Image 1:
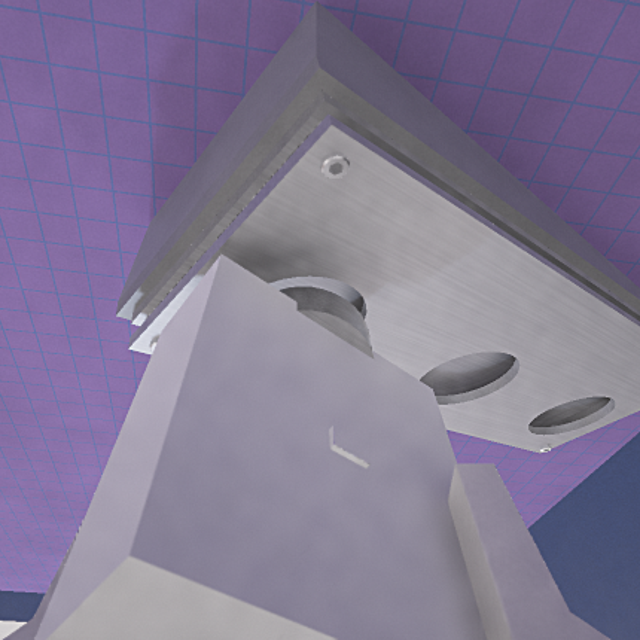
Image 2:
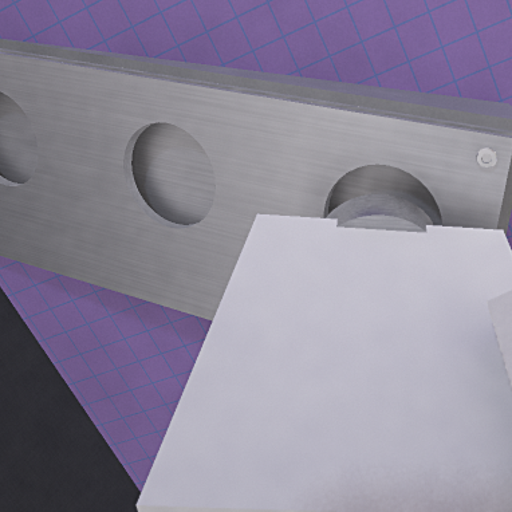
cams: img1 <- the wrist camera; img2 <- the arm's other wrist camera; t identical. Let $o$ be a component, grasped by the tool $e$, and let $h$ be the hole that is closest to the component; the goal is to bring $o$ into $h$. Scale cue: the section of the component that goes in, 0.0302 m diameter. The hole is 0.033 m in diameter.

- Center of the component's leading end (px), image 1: (302, 340)
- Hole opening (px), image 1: (298, 320)
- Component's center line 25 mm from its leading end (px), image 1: (302, 423)
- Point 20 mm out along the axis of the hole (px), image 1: (310, 397)
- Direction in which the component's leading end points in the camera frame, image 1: [-0.01, -0.48, 0.88]
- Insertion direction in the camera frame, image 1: [-0.14, -0.75, 0.65]
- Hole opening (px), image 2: (381, 224)
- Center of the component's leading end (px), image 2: (377, 242)
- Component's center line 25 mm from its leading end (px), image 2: (378, 317)
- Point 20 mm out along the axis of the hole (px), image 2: (355, 255)
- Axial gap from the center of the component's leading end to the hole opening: 7 mm
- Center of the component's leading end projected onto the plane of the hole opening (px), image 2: (385, 232)
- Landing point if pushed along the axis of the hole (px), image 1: (298, 315)
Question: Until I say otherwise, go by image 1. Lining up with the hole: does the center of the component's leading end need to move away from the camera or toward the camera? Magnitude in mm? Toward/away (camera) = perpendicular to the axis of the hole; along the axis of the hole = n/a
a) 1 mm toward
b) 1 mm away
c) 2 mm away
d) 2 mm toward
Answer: c
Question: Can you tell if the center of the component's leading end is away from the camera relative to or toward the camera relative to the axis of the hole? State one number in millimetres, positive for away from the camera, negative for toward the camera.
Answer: -2
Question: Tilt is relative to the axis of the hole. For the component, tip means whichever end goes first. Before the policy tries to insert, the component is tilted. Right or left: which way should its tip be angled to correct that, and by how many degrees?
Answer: Left, 5.1 degrees
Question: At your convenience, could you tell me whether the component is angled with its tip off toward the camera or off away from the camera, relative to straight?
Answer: Away
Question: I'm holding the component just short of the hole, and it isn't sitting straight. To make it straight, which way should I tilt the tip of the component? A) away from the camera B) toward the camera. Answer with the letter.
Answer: B
